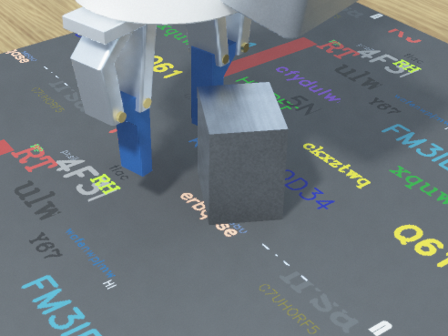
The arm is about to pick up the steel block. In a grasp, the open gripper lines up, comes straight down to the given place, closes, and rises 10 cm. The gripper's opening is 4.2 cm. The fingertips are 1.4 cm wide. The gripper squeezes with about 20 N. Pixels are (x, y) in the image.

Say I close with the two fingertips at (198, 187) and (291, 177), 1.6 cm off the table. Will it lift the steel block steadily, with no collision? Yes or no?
Yes
